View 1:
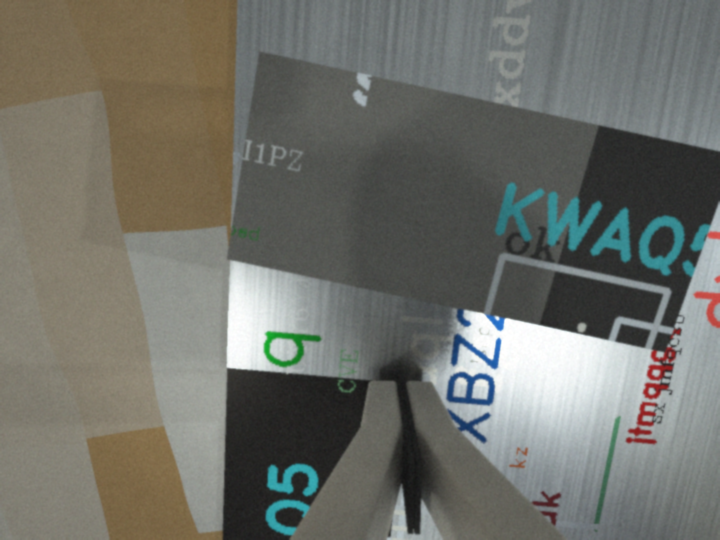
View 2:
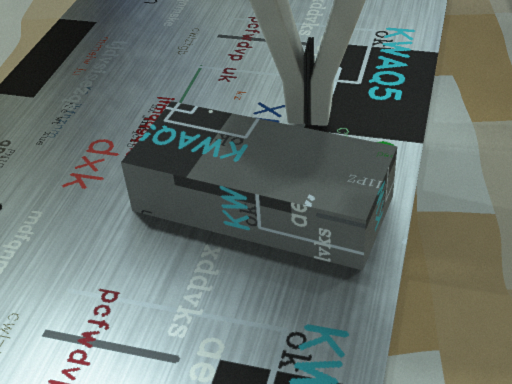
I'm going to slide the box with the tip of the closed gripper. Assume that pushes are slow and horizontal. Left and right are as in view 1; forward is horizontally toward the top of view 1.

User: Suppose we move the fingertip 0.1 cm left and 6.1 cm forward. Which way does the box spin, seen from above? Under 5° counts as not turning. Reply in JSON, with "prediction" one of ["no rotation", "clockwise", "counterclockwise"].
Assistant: {"prediction": "clockwise"}
